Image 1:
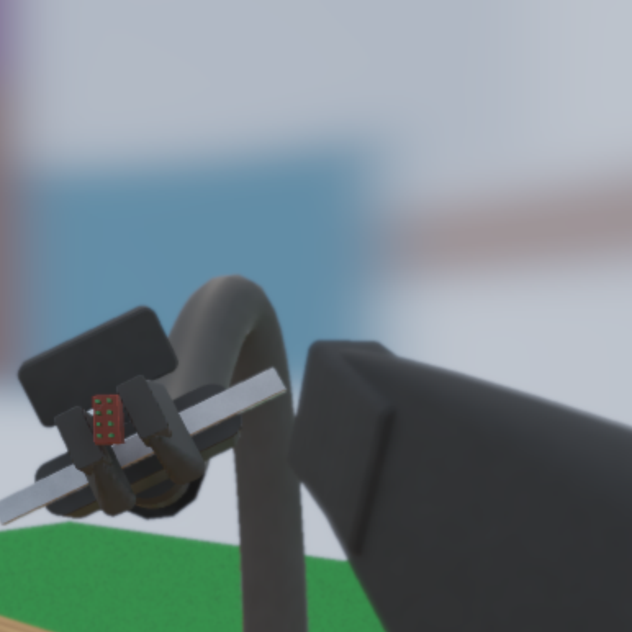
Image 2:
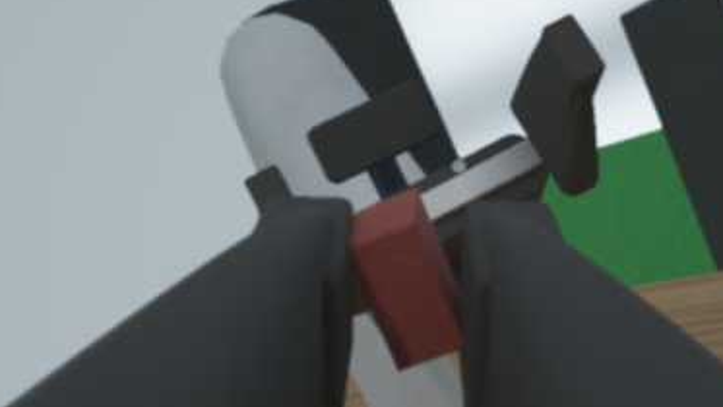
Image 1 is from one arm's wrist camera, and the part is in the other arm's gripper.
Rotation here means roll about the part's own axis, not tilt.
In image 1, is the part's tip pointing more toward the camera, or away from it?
toward

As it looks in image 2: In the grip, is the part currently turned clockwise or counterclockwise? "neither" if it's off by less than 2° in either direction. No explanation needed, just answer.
counterclockwise

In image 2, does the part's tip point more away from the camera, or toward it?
away

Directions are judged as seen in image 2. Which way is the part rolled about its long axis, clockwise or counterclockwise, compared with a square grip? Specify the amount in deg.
counterclockwise, 23°
